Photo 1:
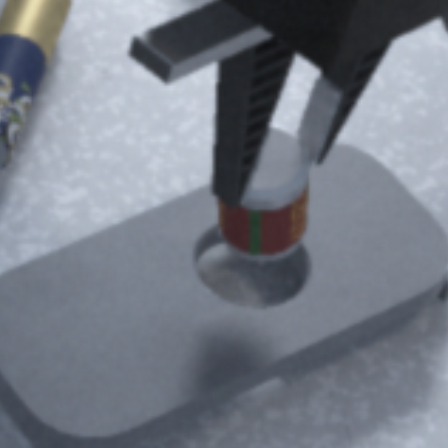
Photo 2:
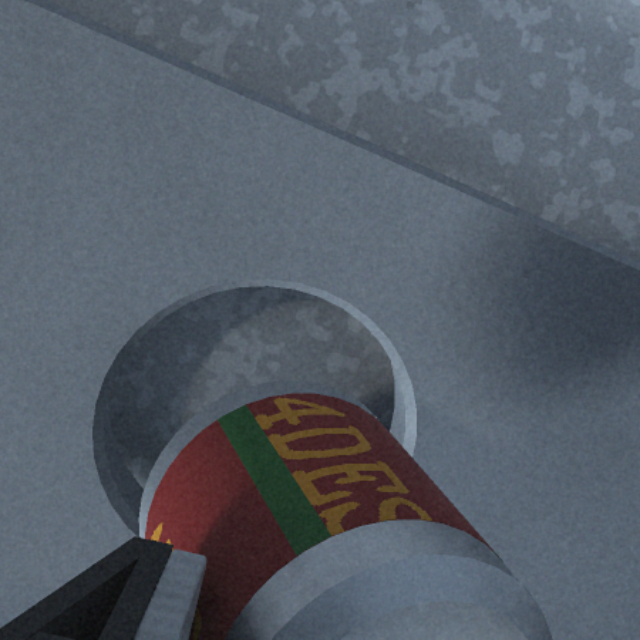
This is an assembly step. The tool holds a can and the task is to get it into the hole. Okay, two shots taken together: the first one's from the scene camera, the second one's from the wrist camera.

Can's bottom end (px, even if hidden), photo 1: (262, 228)
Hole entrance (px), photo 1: (252, 263)
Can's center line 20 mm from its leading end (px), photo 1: (263, 185)
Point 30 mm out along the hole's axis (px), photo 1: (270, 185)
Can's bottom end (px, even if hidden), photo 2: (267, 493)
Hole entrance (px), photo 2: (258, 433)
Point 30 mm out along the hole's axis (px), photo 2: (276, 596)
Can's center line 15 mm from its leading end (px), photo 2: (321, 585)
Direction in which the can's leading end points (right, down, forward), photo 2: [-0.39, -0.27, 0.88]
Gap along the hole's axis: 14.4 mm
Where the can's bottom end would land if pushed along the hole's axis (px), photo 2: (260, 427)
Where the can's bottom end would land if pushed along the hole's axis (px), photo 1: (253, 264)
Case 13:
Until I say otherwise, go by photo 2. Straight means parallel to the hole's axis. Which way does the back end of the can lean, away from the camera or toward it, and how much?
Away from the camera, 3 degrees.
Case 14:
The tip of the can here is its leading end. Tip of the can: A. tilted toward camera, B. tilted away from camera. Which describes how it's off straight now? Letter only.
A
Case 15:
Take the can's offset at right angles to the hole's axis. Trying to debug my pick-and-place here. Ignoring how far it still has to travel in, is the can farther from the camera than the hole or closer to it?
Closer
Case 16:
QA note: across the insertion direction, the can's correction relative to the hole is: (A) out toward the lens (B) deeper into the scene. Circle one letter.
B
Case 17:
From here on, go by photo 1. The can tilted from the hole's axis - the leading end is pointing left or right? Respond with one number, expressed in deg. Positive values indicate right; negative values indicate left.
+6
